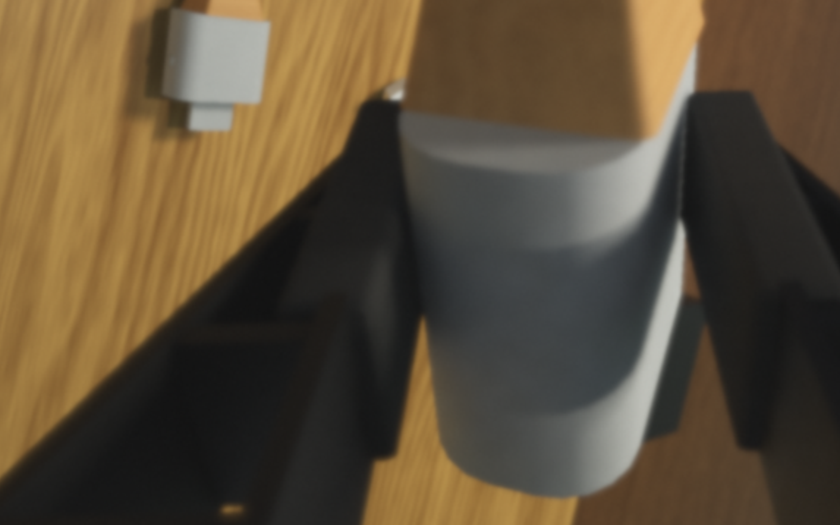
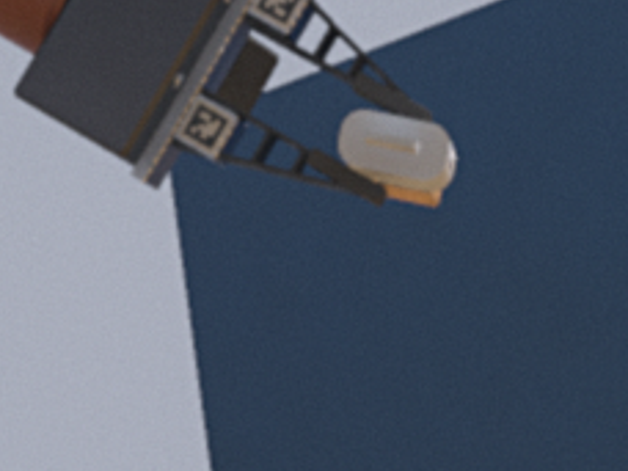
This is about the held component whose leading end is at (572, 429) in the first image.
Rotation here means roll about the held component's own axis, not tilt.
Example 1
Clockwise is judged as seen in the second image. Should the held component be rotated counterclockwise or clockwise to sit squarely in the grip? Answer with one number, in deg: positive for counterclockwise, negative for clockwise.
-18
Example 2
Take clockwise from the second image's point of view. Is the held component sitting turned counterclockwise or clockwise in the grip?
counterclockwise
